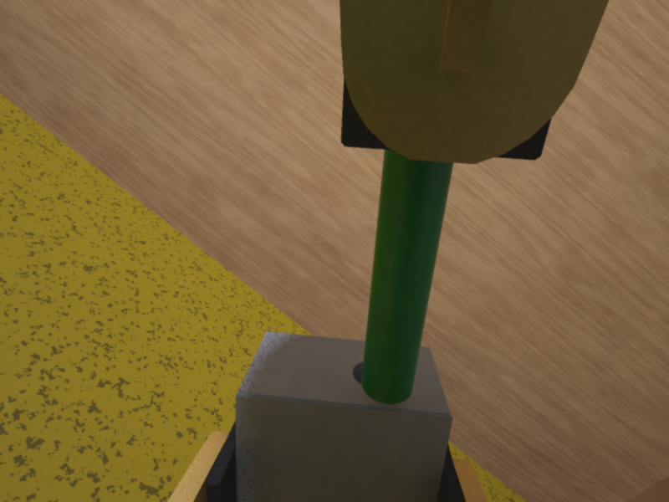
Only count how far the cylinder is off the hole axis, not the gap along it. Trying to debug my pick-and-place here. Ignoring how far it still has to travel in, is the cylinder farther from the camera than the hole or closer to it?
Closer

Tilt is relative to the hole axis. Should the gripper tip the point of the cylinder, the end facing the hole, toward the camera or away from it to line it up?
Toward the camera

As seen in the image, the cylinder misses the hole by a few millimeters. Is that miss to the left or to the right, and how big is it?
To the right, 2.2 mm
